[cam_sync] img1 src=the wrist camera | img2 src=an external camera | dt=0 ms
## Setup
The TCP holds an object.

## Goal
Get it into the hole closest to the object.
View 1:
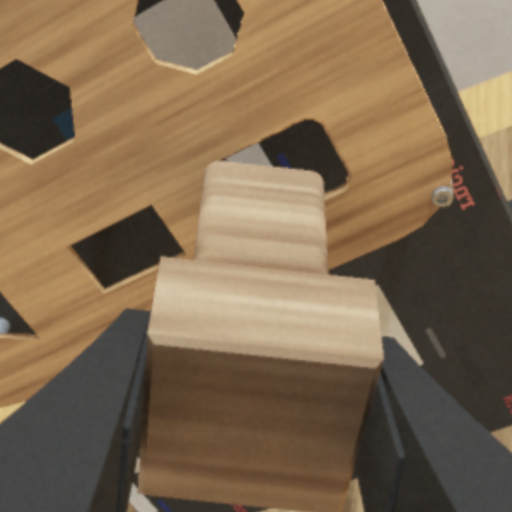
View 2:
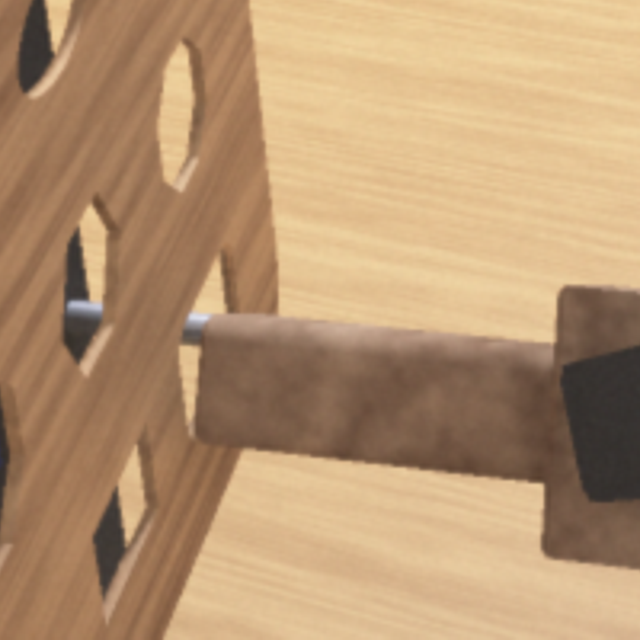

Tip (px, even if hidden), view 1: (260, 201)
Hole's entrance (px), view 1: (281, 176)
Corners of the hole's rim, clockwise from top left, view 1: (209, 168), (316, 115), (354, 183), (250, 232)
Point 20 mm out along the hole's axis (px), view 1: (281, 229)
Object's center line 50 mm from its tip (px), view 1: (254, 358)
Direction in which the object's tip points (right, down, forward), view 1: [0.06, -0.65, 0.76]
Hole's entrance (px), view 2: (210, 339)
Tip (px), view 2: (221, 376)
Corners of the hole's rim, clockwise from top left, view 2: (228, 237), (240, 337), (192, 445), (178, 342)
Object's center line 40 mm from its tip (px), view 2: (516, 408)
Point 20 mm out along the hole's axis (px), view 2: (354, 354)
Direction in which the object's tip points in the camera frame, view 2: [-0.94, -0.04, 0.34]
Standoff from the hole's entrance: 2.9 mm
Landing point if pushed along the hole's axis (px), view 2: (200, 374)
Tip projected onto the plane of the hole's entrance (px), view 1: (260, 193)
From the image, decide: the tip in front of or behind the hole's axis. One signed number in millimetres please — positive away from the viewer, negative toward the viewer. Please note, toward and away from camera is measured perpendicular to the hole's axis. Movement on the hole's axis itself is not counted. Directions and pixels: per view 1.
4.1
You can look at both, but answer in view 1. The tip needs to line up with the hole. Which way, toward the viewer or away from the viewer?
Toward
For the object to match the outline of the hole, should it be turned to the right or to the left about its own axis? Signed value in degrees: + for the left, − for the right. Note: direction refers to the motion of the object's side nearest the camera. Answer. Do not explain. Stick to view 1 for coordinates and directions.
35.8
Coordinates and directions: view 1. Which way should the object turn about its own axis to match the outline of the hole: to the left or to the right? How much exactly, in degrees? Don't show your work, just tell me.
Left, 35.8°
